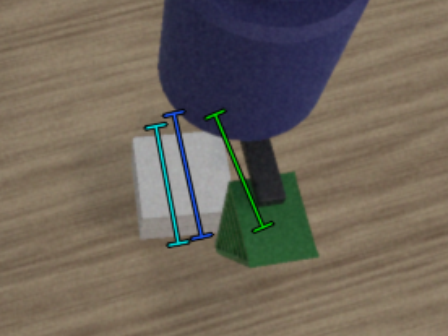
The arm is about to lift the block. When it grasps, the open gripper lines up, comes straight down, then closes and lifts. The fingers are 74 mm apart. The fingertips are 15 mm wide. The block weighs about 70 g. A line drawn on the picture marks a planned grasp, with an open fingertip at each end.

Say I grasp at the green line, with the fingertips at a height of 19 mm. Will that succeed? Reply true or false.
false
